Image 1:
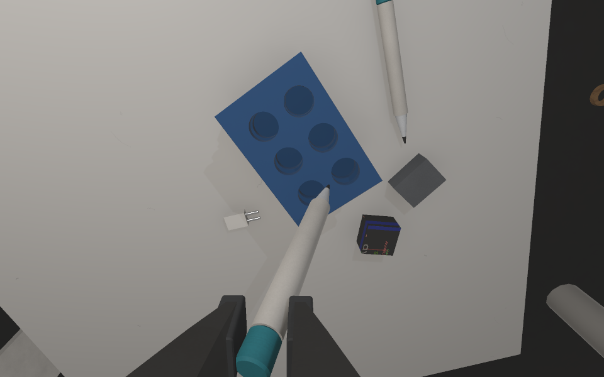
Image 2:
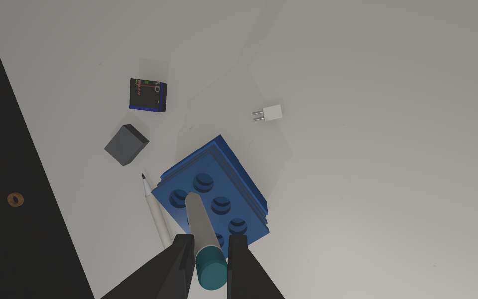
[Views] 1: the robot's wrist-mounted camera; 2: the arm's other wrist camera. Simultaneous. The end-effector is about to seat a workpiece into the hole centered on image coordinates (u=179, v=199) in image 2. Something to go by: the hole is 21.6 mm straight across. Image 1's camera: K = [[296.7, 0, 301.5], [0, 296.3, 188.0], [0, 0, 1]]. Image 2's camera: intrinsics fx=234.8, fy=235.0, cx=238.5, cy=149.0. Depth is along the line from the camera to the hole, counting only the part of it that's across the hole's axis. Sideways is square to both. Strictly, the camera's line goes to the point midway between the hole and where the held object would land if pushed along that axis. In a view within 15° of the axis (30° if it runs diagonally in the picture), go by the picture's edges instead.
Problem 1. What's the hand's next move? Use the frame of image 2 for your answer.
Tilt the workpiece's back end 9° to the left and 16° away from the viewer, pivoting on its leading end. Shift the workpiece 0.0069 m to the left and 0.0144 m away from the viewer. Then push it straight in.
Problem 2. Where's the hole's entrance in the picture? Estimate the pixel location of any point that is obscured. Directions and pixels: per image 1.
(345, 171)
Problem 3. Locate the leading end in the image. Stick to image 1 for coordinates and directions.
(328, 185)
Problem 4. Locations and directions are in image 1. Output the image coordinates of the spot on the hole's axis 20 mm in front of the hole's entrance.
(349, 179)
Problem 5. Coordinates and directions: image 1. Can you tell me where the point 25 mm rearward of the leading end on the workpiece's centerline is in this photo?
(321, 201)
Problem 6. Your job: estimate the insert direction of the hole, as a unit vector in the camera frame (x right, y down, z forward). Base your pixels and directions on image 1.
[0.00, -0.32, 0.95]
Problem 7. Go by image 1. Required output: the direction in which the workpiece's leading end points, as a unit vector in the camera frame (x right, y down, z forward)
[0.27, -0.47, 0.84]
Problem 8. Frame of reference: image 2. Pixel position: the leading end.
(190, 191)
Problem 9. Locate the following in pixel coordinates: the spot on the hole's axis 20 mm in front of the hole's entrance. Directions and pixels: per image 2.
(174, 208)
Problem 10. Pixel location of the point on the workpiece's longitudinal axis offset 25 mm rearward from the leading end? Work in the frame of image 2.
(192, 198)
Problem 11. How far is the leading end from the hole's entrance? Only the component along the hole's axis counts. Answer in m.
0.0027 m
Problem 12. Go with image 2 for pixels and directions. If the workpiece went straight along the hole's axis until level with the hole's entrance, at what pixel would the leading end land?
(190, 190)
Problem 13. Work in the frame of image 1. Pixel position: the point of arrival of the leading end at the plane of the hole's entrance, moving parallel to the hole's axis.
(328, 184)
